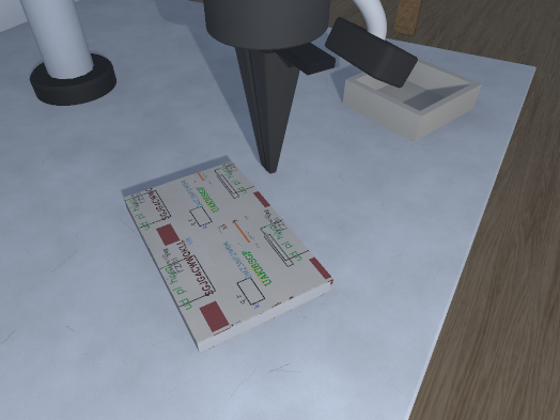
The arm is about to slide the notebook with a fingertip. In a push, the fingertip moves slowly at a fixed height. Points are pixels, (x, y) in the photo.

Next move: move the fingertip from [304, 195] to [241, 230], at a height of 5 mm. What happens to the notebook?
It slides along with almost no turn.
